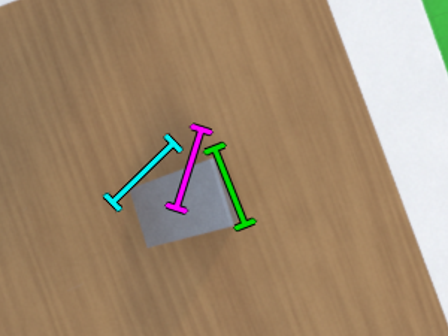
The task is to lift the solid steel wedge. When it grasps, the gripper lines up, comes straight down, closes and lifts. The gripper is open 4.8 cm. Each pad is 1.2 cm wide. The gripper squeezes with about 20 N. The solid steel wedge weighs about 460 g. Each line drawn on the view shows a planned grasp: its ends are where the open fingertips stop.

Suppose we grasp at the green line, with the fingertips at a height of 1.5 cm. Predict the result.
It's held firmly, and lifts cleanly.
